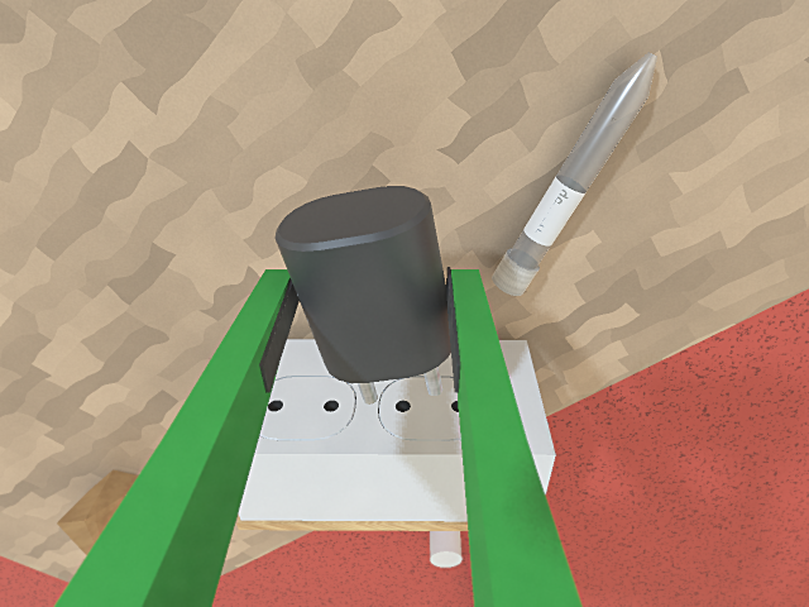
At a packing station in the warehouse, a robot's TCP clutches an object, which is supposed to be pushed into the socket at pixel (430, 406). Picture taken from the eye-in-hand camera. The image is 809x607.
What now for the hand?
Tilt the object's back end 10° right, pivoting on its leading end. Move the object 0.86 cm right and 1.59 cm away from the camera. Then guide it straight in.
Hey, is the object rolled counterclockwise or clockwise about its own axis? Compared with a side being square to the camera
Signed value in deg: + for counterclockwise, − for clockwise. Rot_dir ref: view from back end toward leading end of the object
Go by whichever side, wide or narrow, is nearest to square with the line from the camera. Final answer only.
-13
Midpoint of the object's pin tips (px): (403, 395)
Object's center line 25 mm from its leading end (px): (384, 330)
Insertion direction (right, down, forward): [0.00, 0.81, 0.59]
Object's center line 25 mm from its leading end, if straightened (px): (401, 329)
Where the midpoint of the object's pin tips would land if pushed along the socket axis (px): (404, 444)
